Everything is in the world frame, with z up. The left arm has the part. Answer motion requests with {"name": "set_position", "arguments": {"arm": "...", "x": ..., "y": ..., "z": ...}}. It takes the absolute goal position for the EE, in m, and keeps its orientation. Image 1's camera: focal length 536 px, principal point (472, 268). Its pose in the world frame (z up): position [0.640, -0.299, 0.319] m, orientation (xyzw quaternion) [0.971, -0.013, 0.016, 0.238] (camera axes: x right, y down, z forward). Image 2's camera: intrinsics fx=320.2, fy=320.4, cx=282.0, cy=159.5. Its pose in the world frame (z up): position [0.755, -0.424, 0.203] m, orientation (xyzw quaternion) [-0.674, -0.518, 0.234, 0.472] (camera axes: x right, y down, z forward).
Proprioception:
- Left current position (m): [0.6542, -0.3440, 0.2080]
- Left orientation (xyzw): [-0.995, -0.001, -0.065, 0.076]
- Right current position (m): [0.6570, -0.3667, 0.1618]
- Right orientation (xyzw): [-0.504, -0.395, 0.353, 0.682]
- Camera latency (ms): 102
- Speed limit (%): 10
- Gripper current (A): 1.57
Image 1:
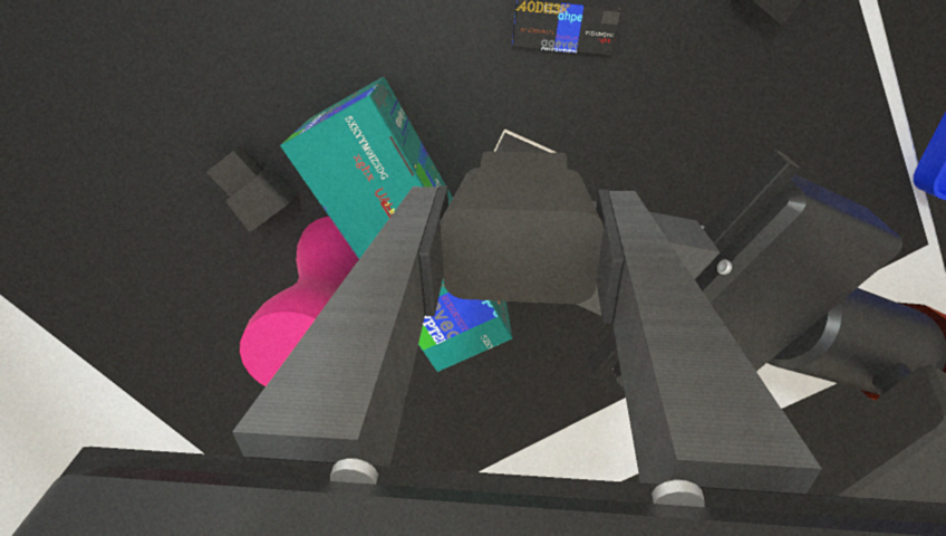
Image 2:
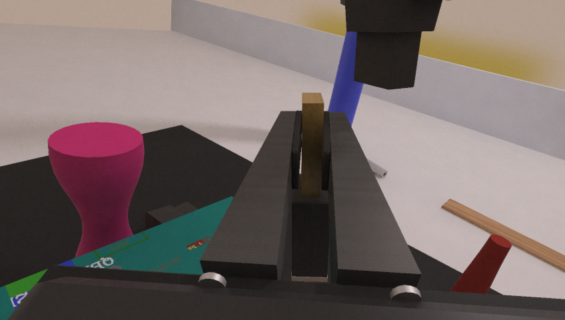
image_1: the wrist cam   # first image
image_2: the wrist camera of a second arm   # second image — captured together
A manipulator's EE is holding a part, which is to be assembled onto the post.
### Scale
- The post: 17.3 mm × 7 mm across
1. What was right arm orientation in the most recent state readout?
[-0.504, -0.395, 0.353, 0.682]

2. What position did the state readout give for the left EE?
[0.6542, -0.3440, 0.2080]

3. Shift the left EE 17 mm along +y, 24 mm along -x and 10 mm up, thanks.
{"name": "set_position", "arguments": {"arm": "left", "x": 0.6302, "y": -0.3270, "z": 0.2180}}

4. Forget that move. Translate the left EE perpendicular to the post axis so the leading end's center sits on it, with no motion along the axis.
{"name": "set_position", "arguments": {"arm": "left", "x": 0.6548, "y": -0.3728, "z": 0.2036}}
